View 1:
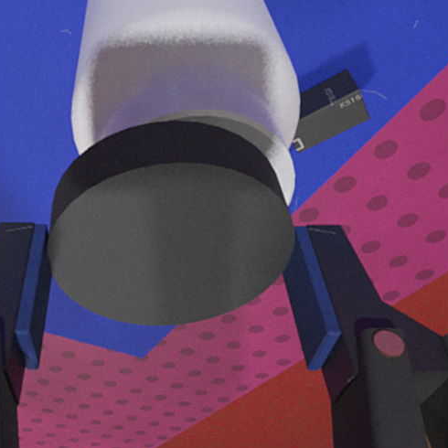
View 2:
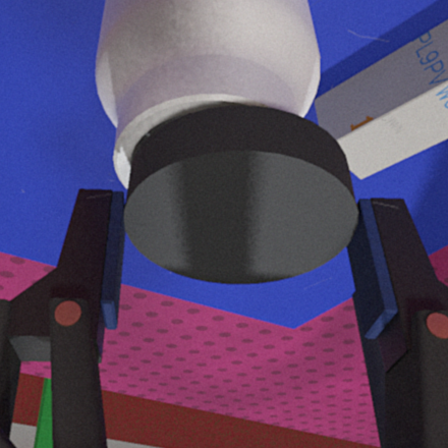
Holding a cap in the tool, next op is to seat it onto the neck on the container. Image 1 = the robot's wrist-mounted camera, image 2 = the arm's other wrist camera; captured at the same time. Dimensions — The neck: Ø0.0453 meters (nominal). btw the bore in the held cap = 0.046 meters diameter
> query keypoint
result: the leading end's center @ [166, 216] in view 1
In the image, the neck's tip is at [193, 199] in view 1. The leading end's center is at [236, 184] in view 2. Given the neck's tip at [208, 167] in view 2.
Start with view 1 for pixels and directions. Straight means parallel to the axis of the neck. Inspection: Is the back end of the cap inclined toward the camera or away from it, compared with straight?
The back end is inclined 2° away from the camera.
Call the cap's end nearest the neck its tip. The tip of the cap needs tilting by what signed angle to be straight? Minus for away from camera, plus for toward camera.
-2°
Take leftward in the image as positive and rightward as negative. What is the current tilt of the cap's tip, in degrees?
2°
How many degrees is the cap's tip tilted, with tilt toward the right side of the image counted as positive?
-2°
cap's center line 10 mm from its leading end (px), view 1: [169, 250]
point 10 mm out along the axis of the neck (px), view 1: [197, 231]
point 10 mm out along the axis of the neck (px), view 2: [209, 201]
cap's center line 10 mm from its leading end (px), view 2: [237, 219]
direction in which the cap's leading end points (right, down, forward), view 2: [0.07, -0.77, 0.63]
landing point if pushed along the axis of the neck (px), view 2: [235, 166]
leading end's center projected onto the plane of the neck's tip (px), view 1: [164, 200]
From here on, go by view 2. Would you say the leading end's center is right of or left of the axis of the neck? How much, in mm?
6.4 mm right
